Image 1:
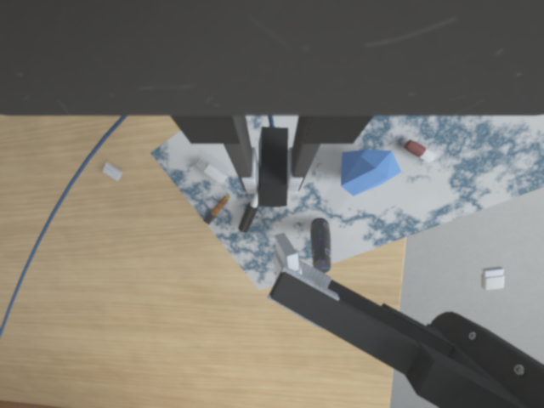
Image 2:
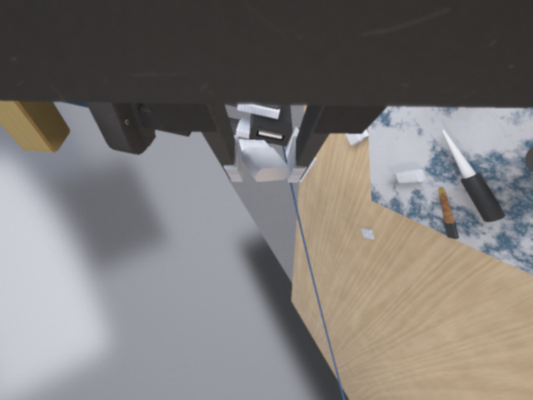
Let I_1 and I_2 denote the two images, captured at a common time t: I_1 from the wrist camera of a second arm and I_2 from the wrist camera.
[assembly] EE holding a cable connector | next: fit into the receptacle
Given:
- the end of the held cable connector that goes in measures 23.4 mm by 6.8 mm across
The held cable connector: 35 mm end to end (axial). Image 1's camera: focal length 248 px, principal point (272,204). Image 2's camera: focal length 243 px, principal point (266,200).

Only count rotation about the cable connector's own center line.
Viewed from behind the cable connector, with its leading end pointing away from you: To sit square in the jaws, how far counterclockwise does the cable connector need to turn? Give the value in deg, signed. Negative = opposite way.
21
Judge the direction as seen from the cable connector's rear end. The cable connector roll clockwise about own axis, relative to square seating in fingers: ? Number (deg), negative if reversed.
21
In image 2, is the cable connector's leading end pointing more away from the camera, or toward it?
Away
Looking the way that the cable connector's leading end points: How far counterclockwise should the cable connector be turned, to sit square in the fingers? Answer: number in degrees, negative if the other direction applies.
21
